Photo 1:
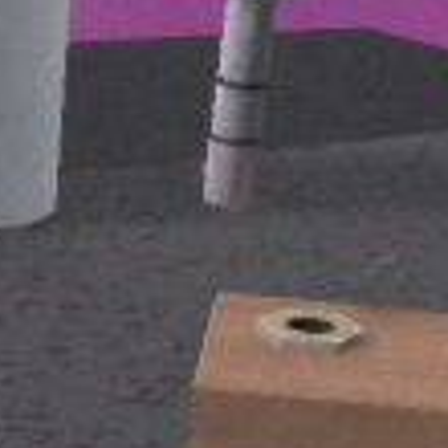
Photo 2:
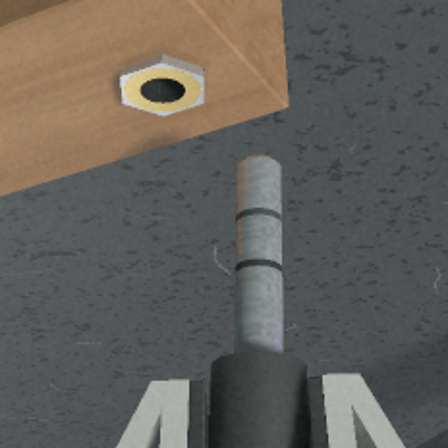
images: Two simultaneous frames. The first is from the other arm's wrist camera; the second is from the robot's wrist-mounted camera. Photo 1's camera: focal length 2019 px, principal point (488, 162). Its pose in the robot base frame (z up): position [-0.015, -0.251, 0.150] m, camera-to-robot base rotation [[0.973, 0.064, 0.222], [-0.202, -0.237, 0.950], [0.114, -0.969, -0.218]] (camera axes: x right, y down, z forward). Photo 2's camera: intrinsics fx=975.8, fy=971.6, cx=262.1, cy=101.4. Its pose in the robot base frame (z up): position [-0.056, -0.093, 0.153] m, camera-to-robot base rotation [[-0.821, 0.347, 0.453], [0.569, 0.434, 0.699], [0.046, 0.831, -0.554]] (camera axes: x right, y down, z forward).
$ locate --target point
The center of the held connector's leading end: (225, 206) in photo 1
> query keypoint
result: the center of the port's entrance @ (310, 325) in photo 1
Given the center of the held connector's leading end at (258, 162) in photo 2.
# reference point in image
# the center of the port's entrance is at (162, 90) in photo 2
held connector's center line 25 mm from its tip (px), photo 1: (250, 21)
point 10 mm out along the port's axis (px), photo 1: (318, 252)
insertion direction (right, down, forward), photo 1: [-0.11, 0.97, 0.22]
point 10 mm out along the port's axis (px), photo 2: (162, 147)
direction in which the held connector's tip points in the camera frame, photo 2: [0.00, -0.83, 0.55]
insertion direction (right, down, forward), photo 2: [-0.05, -0.83, 0.55]
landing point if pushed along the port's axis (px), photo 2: (254, 85)
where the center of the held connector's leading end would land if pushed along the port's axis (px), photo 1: (217, 303)

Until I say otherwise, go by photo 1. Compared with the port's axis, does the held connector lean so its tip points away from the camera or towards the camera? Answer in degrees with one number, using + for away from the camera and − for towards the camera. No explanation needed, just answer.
1

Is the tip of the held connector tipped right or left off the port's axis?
left

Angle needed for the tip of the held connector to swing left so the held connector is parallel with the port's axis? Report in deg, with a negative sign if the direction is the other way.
-2

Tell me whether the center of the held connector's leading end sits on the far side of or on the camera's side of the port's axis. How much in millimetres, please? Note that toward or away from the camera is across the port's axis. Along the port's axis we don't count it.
far side, 6.1 mm

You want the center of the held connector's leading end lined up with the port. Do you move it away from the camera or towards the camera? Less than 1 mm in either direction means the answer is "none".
towards
